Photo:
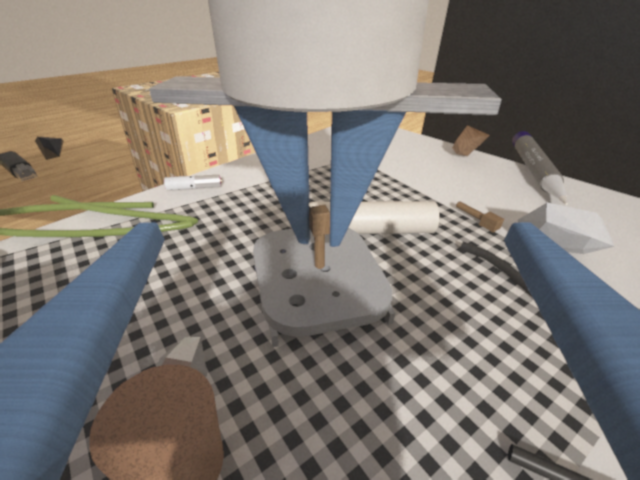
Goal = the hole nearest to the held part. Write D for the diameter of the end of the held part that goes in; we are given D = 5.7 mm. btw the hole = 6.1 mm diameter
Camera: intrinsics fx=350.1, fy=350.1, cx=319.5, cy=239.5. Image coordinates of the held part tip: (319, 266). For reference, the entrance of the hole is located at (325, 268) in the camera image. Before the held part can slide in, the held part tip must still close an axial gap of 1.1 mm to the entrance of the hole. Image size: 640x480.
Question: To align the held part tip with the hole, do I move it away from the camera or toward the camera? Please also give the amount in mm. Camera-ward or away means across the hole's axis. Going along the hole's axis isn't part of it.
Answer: toward, 0.1 mm
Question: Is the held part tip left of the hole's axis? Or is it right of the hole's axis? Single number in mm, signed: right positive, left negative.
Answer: -3.1
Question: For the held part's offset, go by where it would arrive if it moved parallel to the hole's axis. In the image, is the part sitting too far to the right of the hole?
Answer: No
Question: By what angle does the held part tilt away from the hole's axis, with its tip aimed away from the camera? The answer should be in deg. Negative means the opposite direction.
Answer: -1
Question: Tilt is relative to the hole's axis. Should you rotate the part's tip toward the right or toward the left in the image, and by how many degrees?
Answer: Toward the left, 2°
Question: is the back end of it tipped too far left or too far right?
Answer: left
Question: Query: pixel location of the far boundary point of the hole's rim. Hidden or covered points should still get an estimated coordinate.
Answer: (325, 264)
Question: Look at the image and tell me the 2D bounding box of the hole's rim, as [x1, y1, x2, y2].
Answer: [319, 264, 330, 272]
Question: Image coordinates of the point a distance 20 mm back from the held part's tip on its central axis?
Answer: (319, 237)
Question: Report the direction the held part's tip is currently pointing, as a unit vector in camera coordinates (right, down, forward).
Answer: [0.00, 0.81, 0.58]
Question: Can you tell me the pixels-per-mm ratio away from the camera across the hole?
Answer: 1.2
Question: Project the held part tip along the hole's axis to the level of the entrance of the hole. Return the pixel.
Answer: (319, 268)
